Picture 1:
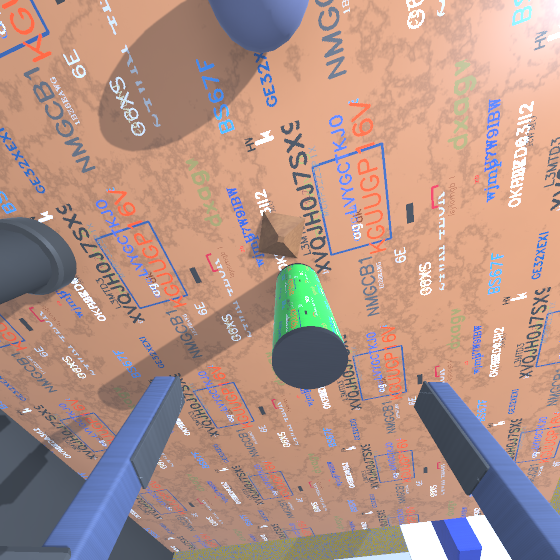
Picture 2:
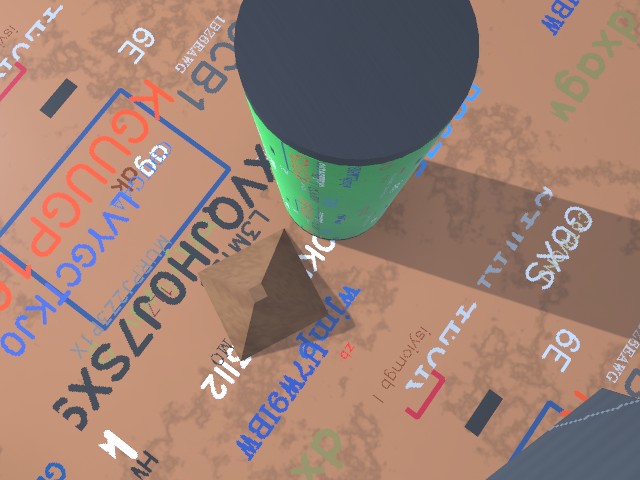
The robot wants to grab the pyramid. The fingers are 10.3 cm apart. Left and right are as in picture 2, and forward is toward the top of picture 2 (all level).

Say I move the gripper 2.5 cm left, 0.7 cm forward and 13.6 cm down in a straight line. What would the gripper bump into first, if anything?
Nothing
